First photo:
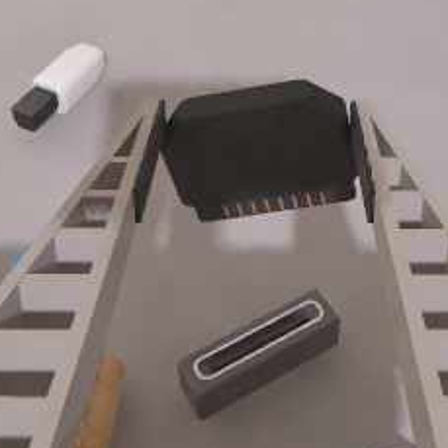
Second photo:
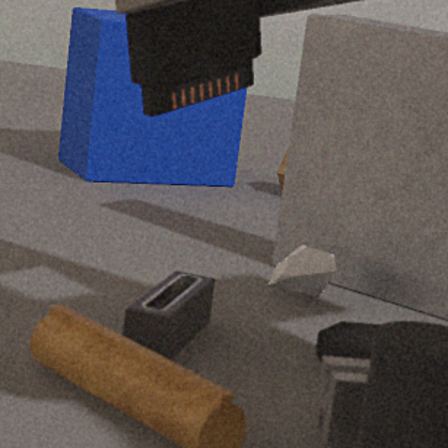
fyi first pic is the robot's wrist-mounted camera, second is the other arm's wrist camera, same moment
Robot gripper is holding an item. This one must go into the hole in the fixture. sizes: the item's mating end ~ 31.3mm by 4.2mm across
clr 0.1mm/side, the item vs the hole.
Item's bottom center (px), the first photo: [276, 204]
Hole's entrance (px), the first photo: [260, 338]
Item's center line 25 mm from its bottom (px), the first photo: [246, 109]
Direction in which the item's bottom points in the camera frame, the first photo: [0.21, 0.75, 0.63]
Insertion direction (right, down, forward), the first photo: [-0.01, 0.75, 0.67]
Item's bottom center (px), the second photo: [200, 99]
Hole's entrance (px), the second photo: [172, 291]
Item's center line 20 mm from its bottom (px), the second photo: [194, 9]
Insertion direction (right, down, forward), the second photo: [-0.11, 0.95, 0.28]
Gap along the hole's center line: 43.4 mm
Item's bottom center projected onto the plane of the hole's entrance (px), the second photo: [177, 287]
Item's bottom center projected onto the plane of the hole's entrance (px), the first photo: [275, 329]
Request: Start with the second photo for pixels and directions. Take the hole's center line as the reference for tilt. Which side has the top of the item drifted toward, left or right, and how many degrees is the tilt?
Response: Left, 10.5°
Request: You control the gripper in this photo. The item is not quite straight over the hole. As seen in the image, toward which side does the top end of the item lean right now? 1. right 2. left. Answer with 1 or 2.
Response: 2
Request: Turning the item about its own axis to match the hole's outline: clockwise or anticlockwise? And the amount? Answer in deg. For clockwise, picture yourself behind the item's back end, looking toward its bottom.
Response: Anticlockwise, 31.4 degrees
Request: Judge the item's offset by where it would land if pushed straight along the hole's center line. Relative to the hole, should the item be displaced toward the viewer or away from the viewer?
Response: Toward the viewer
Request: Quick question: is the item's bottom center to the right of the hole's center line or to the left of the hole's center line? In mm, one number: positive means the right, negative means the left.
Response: 0.9
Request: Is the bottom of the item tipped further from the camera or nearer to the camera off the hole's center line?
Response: Further
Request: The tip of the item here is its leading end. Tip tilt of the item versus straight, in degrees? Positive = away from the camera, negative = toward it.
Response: +7.4°
